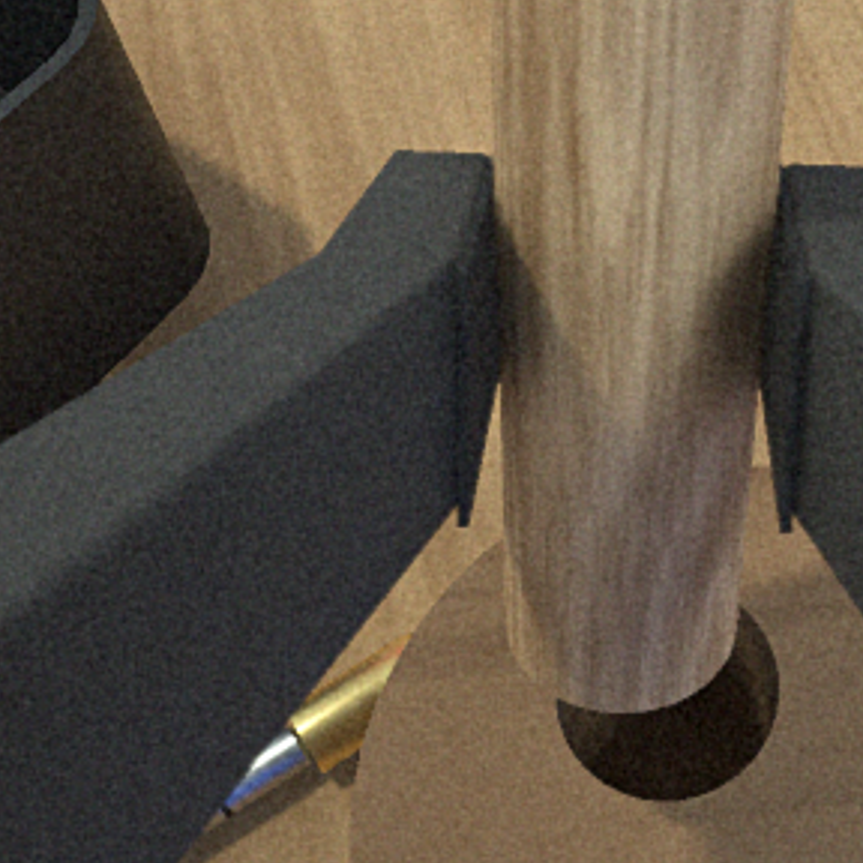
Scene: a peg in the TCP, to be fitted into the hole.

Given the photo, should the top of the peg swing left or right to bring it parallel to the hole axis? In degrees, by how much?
left, 7 degrees

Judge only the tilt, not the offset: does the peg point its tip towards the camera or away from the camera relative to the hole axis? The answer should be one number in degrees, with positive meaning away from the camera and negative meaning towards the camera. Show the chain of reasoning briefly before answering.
Tip at (622, 617)
50 mm back along its center line: (634, 249)
If it were straight, that would be at (583, 396)
The difference has a component of 154.1 px away from the camera
At about 9.95 px/mm, that's 154.1 / 9.95 = 15.5 mm
Its top leans asin(15.5 / 50) = 18° that way, so its tip points towards the camera
So: -18

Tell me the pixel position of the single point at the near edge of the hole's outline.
(685, 799)

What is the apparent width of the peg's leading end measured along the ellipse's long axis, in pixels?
230 px

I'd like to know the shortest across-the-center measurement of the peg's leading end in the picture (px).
180 px

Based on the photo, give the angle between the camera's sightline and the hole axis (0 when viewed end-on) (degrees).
19 degrees

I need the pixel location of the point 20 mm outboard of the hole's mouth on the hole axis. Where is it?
(659, 625)

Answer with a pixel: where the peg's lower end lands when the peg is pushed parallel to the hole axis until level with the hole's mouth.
(634, 689)
